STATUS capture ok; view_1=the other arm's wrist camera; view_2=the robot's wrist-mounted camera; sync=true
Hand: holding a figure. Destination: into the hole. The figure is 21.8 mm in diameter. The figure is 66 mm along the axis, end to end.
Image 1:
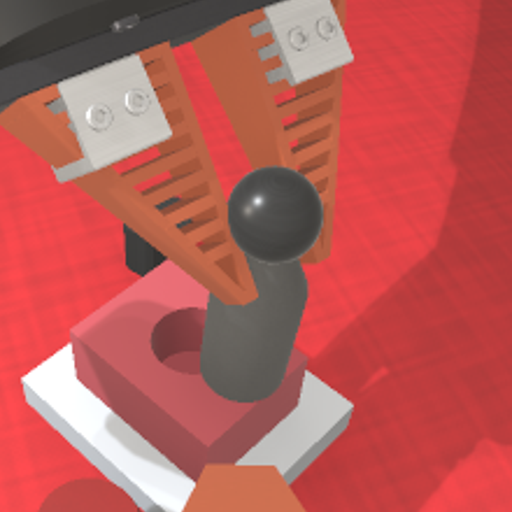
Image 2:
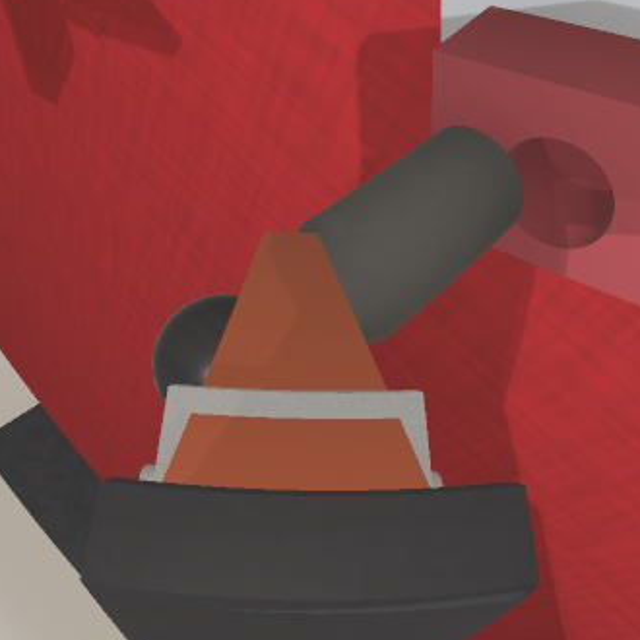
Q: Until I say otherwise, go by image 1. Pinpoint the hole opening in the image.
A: (193, 339)
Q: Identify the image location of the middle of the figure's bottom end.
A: (242, 366)
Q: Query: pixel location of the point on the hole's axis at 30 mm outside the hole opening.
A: (195, 259)
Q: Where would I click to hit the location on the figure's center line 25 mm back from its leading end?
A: (255, 307)
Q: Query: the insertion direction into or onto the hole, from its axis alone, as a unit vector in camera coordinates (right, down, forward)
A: [0.03, 0.66, 0.75]
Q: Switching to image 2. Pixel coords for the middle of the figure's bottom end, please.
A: (473, 180)
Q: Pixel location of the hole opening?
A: (554, 195)
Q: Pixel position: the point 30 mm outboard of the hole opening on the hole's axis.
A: (464, 307)
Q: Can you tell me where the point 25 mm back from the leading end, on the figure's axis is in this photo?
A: (381, 253)
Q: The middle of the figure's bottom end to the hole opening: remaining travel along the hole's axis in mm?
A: 1.1 mm
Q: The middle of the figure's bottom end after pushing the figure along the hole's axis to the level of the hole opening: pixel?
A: (476, 177)
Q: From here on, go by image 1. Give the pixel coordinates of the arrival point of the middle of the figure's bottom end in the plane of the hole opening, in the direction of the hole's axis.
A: (242, 368)
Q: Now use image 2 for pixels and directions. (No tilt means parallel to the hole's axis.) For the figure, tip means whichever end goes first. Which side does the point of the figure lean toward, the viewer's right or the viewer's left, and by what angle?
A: The viewer's right, 5°
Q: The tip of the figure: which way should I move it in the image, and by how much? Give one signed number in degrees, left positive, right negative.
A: 5°
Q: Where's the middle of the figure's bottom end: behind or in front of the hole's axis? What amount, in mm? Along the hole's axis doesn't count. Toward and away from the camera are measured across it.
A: 8.8 mm behind
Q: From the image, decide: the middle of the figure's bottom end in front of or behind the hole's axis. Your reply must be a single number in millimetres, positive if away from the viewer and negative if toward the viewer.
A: 8.8
